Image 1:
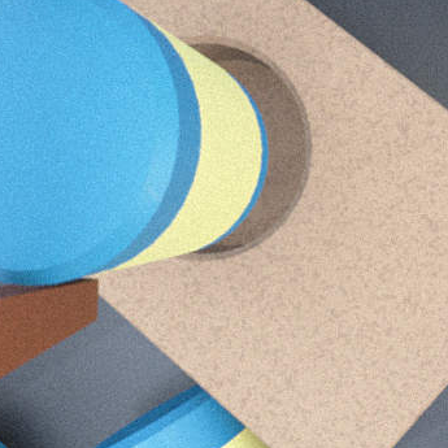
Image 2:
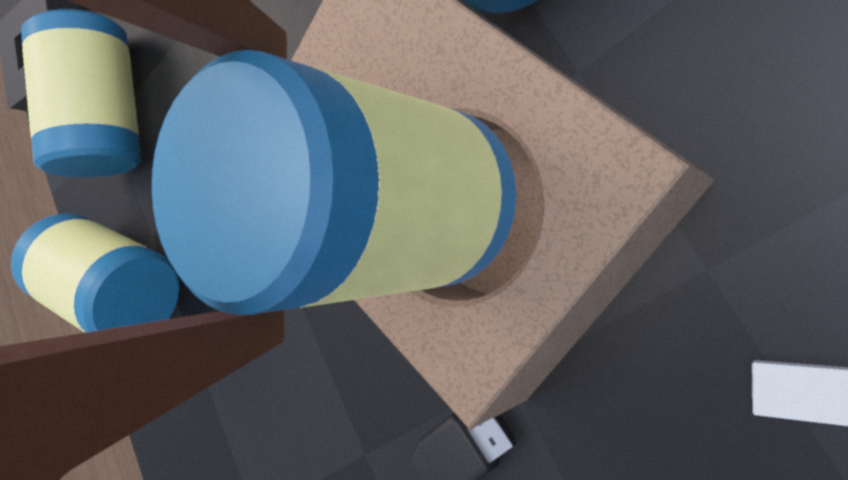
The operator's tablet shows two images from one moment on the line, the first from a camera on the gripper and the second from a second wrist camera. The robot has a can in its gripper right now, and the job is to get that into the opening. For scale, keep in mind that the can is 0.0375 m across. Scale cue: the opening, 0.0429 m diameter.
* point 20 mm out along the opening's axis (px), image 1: (166, 143)
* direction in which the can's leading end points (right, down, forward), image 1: [0.19, 0.01, 0.98]
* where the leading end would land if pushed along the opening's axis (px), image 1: (188, 156)
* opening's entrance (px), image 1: (200, 148)
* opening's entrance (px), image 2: (450, 207)
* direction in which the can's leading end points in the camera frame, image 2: [0.55, -0.01, 0.84]
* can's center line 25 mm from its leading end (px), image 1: (124, 146)
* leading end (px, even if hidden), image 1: (174, 155)

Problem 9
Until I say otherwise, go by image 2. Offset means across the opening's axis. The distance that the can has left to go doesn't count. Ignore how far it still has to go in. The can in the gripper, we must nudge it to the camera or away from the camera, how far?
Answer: Away from the camera, 2 mm.

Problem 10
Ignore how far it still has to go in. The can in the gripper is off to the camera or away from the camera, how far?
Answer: To the camera, 2 mm.

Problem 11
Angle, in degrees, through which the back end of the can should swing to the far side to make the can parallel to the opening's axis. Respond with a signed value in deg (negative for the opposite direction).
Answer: -1
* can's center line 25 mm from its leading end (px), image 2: (368, 193)

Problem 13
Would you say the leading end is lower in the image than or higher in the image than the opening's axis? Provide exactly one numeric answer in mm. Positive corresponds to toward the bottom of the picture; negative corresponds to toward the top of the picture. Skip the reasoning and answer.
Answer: -2
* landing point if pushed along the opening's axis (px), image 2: (460, 200)
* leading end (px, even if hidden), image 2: (441, 198)

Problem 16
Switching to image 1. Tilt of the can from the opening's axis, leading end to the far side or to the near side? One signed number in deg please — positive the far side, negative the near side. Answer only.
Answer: 1
